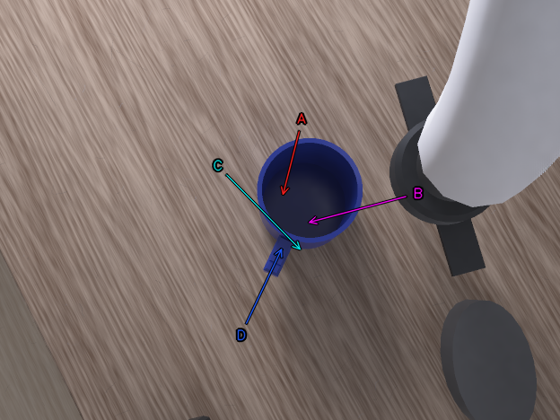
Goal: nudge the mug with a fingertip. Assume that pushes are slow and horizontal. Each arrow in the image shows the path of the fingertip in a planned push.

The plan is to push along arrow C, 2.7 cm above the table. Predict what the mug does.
It slides, and turns counterclockwise by about 55° (seen from above).
